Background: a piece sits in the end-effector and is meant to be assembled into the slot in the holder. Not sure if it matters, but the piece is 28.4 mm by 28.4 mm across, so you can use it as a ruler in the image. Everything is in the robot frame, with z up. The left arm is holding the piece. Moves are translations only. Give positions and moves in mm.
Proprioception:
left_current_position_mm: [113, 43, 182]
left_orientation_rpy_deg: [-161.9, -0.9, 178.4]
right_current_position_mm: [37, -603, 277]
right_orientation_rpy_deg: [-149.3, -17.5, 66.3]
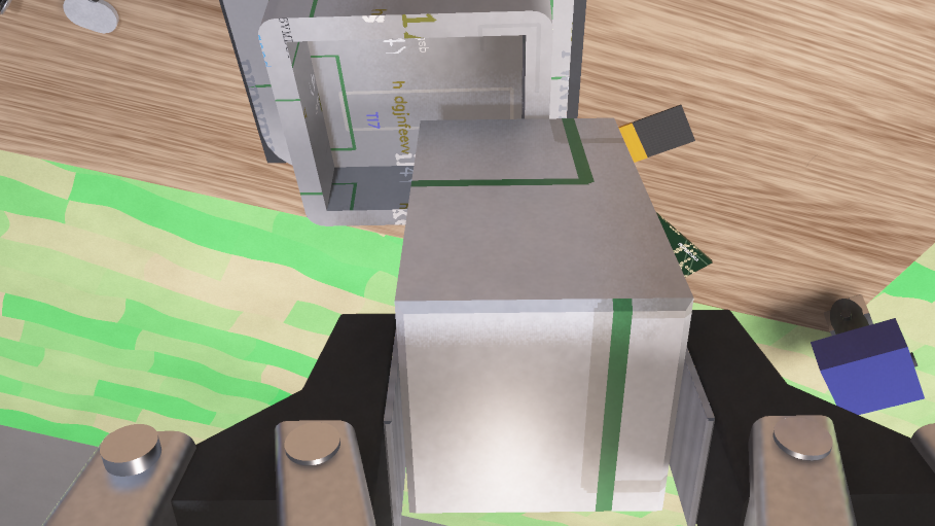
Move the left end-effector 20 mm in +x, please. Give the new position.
[133, 43, 182]
